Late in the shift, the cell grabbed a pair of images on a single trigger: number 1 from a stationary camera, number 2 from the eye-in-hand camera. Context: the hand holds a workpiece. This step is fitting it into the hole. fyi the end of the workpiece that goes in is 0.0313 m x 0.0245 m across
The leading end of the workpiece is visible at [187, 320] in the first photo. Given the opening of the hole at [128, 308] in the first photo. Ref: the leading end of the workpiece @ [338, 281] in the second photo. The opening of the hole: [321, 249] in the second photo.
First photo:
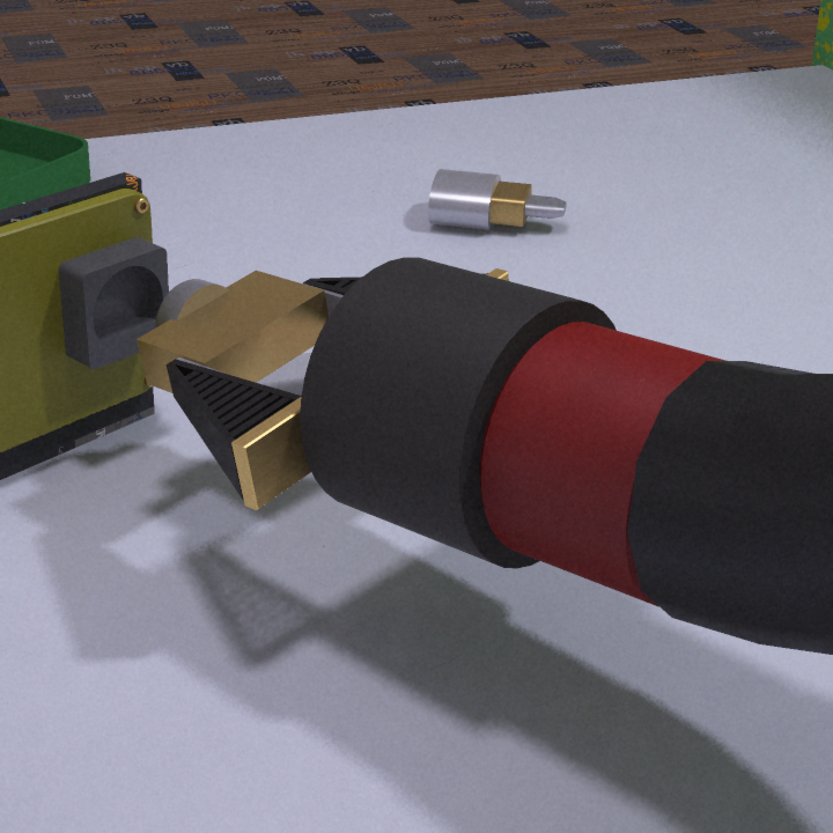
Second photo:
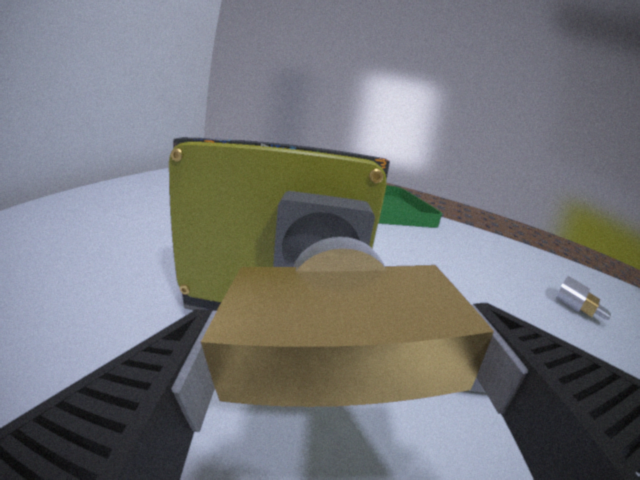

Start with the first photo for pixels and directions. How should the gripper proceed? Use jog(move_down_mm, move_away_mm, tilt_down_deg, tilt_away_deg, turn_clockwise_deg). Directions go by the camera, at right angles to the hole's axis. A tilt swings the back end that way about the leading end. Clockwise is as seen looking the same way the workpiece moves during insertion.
jog(5.1, -3.3, 5, 2, 8)
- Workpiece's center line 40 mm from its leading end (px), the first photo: [264, 346]
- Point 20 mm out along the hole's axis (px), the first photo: [163, 325]
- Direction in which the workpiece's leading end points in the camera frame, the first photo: [-0.75, -0.26, 0.61]
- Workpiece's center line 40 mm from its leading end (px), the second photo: [352, 368]
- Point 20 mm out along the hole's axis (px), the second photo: [320, 274]
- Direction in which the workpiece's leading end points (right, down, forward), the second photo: [-0.02, -0.32, 0.95]
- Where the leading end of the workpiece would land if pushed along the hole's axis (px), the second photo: [335, 247]
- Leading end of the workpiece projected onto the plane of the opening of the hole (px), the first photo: [140, 298]
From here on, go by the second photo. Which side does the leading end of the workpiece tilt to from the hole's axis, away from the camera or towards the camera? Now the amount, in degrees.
Away, 5°
